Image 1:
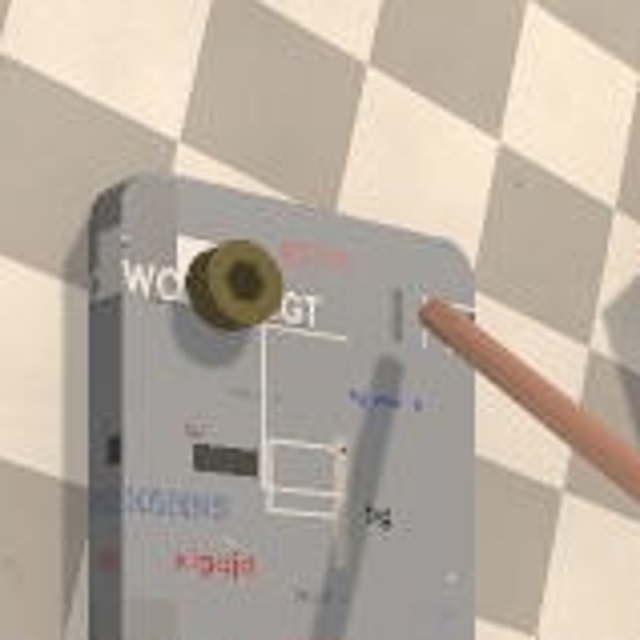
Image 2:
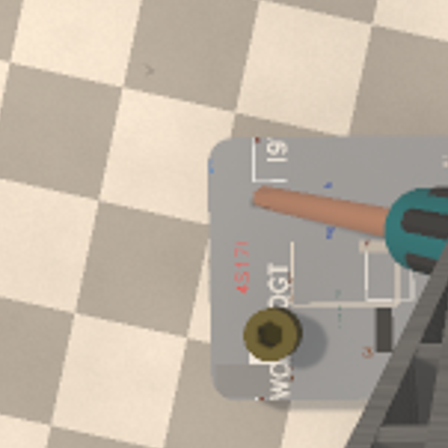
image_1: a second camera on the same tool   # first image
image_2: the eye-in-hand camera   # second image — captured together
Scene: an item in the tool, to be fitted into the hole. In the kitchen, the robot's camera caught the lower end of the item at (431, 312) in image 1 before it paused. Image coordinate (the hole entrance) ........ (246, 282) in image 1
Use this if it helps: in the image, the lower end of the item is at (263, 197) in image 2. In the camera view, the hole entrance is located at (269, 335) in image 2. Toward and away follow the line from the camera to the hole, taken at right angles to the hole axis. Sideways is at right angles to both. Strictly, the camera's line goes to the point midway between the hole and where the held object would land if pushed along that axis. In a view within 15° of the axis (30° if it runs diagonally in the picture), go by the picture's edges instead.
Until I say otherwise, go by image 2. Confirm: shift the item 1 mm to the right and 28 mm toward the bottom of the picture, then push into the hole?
No. Swing the item's back end 31° to the left and 4° toward the top of the picture, pivoting on its tip. Then make that move, and slide it straight in.
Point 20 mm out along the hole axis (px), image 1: (332, 251)
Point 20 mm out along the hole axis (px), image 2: (244, 345)
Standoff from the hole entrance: 1 mm
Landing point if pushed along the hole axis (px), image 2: (264, 197)
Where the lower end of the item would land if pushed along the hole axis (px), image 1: (427, 313)
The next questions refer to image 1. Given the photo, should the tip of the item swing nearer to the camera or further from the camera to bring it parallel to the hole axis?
Nearer
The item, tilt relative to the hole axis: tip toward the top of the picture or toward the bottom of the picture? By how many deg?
Up, 26°
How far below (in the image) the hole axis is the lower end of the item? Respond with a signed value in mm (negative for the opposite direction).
11
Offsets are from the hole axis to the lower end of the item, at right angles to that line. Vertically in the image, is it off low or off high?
Low
